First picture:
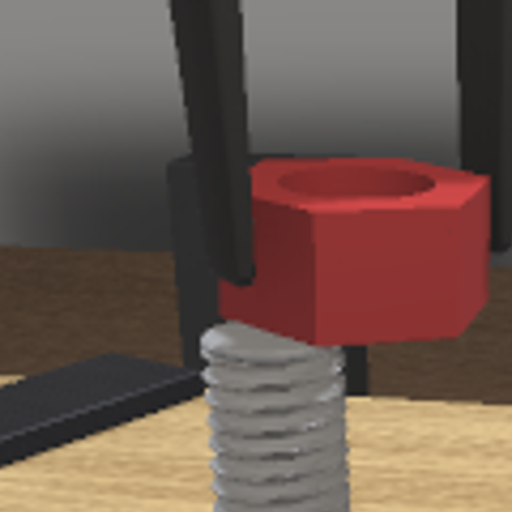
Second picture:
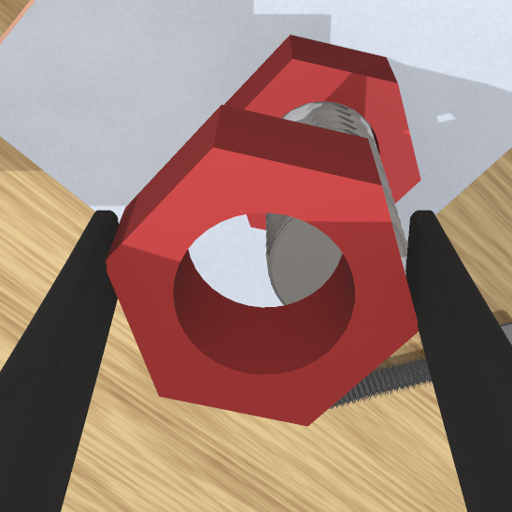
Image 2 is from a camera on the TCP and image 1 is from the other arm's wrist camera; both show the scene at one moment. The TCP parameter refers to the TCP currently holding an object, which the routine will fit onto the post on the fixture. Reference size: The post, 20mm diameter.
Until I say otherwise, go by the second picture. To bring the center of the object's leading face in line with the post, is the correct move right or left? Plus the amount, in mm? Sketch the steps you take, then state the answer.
Leading end at (265, 237), post at (338, 268)
Gap along the axis ≈ 3.3 mm
Pushed straight on, it lands at (265, 226)
Its miss has a component of 69.0 px left
Scale that way ≈ 7.4 px/mm
Offset = 69.0 / 7.4 = 9.3 mm
So: 9.3 mm right
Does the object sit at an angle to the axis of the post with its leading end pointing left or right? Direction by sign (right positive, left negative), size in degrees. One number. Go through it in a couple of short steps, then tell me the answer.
Leading end at (265, 237)
10 mm back along its center line: (264, 270)
If it were straight, that would be at (265, 273)
The difference has a component of 0.6 px left
At about 8.28 px/mm, that's 0.6 / 8.28 = 0.1 mm
Its back end leans asin(0.1 / 10) = 1° that way, so its leading end points right
So: 1
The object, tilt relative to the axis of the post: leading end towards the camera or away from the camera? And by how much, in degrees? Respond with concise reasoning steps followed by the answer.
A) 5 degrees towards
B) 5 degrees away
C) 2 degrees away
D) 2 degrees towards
If it were straight, the object would be seen about 26° from end-on
It's seen about 24° from end-on
Its back end leans 26 - 24 = 2° towards the camera, so its leading end points away from the camera
So: C
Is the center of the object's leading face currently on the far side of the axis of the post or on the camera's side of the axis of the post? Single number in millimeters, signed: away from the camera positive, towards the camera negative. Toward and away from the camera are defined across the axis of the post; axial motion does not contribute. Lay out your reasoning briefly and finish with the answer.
The second picture: leading end at (265, 237), post at (338, 268)
The first picture: leading end at (358, 309), post at (272, 333)
Let g be the gap along the axis, d the offset away from the second picture's camera, and s the offset to the right in the second picture
s ≈ -9.3 mm
In the second picture it looks -5.4 mm out along the axis: 0.47 g + 0.88 d + 0.07 s = -5.4
In the first picture it looks 2.7 mm out along the axis: 0.97 g + 0.22 d - 0.12 s = 2.7
Solving: g = 3.3 mm, d = -7.1 mm
So: -7.1
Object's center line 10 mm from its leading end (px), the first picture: (357, 235)
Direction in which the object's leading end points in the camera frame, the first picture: [-0.03, 0.90, 0.43]
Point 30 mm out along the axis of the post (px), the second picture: (358, 398)
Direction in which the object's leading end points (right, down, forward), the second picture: [0.01, -0.44, 0.90]
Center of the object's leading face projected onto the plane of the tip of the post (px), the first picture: (359, 333)
